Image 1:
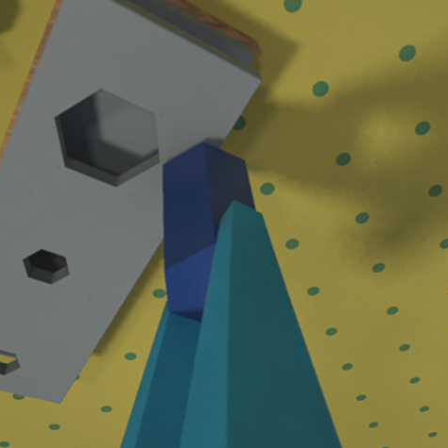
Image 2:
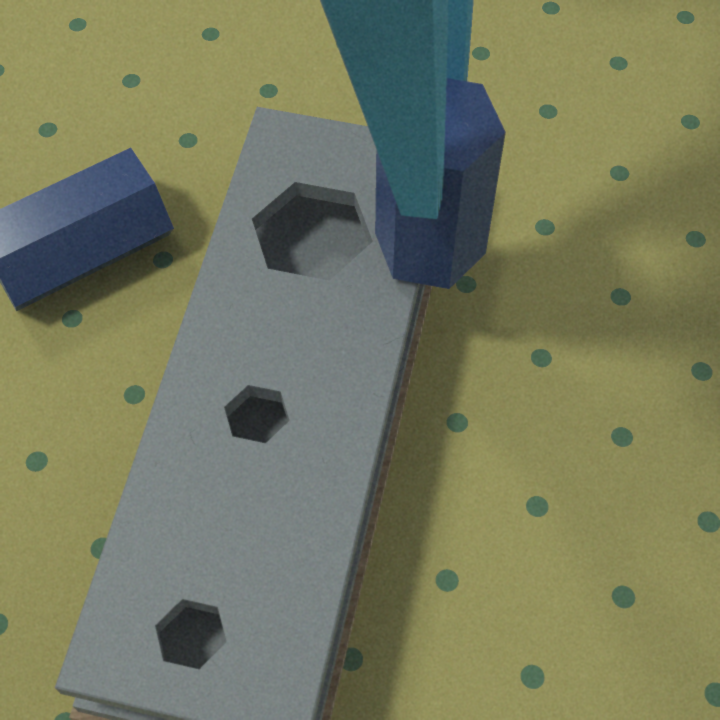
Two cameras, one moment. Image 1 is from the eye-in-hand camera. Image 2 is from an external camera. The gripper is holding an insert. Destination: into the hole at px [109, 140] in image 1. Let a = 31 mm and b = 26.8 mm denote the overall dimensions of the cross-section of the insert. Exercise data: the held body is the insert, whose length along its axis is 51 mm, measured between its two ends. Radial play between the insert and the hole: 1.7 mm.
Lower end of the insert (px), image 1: (204, 182)
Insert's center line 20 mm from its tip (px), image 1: (209, 218)
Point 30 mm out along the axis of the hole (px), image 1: (102, 195)
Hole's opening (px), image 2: (311, 230)
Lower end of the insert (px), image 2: (430, 243)
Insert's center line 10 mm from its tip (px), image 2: (432, 222)
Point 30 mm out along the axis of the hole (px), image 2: (307, 162)
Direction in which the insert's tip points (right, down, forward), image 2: [0.00, 0.48, 0.88]
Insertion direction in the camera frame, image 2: [0.00, 0.48, 0.88]
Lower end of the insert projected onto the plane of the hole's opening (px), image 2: (429, 248)
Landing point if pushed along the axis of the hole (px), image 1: (204, 178)
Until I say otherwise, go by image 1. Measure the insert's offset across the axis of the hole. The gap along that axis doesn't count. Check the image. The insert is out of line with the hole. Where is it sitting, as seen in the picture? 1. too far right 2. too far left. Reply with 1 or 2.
1
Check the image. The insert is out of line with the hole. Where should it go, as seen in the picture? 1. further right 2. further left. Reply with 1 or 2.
2
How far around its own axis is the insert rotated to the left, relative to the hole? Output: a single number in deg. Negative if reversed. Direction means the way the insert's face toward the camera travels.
1
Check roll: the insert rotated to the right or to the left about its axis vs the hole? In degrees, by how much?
1° left
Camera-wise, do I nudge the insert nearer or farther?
nearer
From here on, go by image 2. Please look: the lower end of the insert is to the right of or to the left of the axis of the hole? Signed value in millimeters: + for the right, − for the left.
32.8
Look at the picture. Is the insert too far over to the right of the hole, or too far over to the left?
right
